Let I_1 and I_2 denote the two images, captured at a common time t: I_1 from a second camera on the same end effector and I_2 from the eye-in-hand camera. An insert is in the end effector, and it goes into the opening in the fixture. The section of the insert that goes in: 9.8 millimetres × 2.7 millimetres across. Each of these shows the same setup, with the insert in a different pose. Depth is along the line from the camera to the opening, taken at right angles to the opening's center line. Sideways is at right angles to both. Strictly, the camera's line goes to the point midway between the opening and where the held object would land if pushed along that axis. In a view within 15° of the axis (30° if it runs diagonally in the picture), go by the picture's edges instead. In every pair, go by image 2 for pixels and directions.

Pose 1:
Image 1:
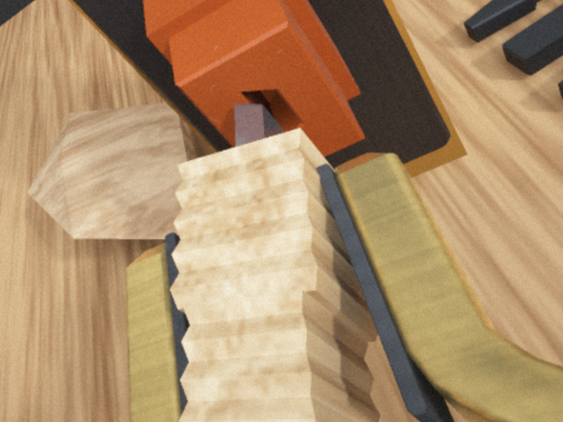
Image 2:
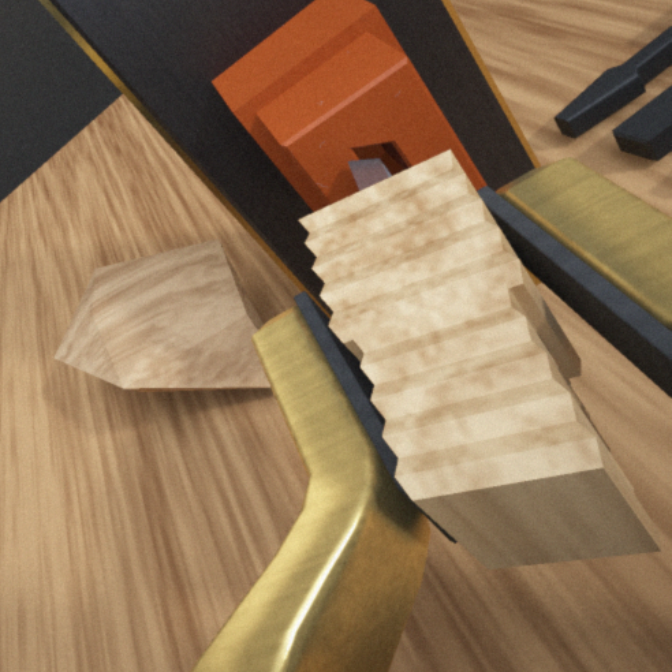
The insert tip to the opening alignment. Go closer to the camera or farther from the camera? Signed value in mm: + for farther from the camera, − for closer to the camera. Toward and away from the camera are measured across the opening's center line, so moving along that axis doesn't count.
0.8

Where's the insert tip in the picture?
(379, 181)

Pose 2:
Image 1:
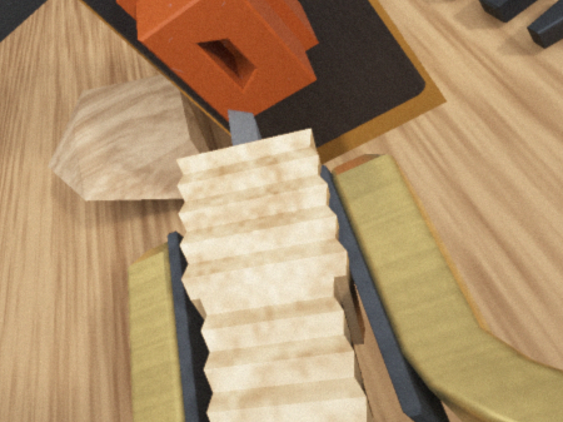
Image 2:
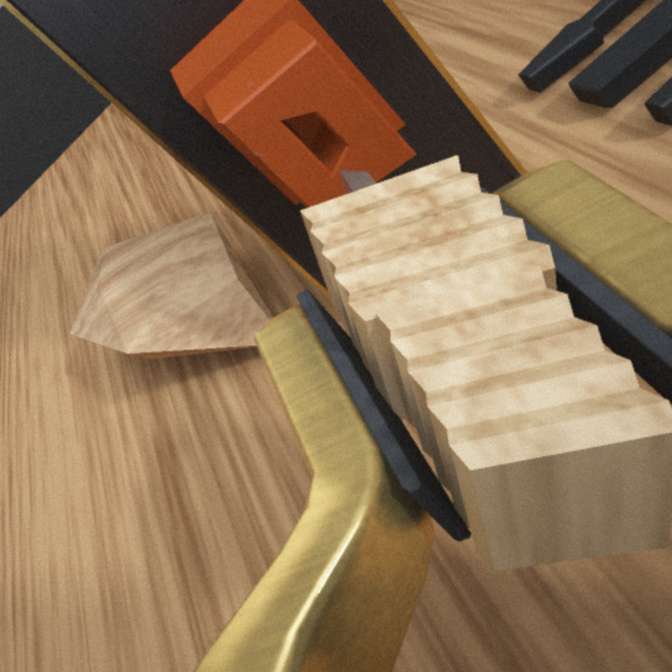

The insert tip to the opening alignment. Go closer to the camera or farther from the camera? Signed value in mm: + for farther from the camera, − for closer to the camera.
-1.4

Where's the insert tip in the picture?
(360, 196)
